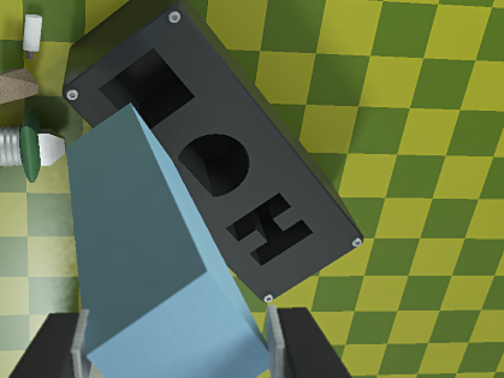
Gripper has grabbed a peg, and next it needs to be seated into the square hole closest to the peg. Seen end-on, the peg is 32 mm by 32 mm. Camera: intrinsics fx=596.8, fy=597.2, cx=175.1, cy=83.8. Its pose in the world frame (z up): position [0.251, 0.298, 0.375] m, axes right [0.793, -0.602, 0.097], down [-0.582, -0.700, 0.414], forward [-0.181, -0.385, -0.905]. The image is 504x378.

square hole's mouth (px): (147, 93)
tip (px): (120, 153)
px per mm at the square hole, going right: 1.9
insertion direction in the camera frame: [-0.10, -0.41, 0.90]
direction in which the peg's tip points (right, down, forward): [-0.21, -0.27, 0.94]
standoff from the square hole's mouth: 61.2 mm
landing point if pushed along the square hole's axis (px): (118, 91)
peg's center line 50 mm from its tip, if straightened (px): (121, 229)
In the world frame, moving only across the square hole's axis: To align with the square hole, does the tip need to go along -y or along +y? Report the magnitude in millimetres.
-y, 10.1 mm
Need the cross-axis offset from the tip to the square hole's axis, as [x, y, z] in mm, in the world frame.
[10.9, -10.1, 0.0]
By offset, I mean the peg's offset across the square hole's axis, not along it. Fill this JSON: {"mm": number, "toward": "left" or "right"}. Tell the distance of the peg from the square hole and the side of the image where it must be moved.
{"mm": 14.7, "toward": "right"}
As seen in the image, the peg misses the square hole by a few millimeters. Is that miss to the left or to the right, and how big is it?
To the left, 14.7 mm
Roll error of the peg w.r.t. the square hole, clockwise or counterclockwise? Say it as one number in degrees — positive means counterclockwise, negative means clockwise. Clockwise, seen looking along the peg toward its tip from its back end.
-6
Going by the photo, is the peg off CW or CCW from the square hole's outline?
It's off 6° CW.
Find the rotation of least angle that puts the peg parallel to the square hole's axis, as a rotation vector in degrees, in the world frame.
[3, -10, 0]
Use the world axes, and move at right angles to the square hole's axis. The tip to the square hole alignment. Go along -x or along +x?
+x
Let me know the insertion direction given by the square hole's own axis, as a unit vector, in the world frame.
[0.00, 0.00, -1.00]
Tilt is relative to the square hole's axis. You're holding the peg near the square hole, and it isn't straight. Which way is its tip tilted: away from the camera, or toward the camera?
away
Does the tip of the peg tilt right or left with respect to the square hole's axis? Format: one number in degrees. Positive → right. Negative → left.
-7
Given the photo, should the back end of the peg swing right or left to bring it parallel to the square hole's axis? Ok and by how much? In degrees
left, 7°
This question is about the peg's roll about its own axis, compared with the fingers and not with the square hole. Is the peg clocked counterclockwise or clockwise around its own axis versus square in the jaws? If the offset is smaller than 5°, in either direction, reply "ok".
counterclockwise
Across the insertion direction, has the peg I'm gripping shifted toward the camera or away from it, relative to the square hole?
It has shifted toward the camera.
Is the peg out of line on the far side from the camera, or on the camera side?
On the camera side, 2.0 mm.
